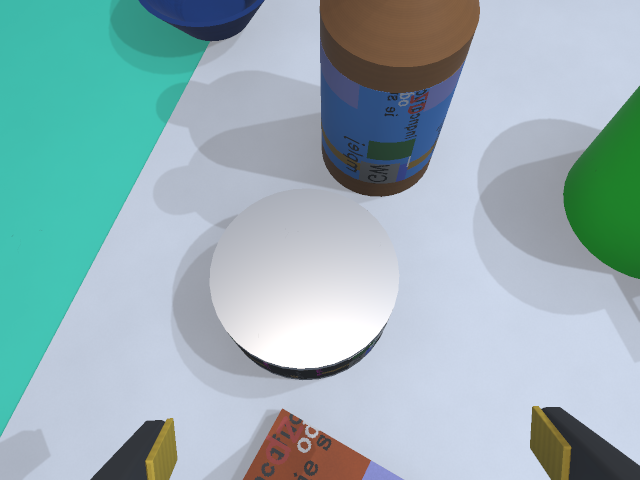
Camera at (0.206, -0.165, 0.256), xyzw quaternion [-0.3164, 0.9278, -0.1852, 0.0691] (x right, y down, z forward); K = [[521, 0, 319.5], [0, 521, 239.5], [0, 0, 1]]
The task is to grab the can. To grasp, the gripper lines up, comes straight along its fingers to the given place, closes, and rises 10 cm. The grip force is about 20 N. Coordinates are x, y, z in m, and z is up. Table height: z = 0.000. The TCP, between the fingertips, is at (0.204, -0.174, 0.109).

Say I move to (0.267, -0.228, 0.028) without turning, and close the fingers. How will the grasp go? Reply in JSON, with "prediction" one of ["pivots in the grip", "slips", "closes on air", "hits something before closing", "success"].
{"prediction": "success"}
